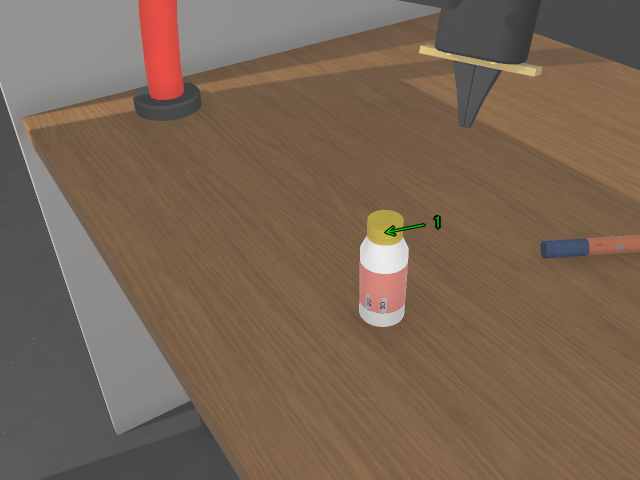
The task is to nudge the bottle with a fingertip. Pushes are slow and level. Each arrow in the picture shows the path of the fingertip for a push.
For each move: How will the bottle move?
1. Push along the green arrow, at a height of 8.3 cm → It starts to tip over.
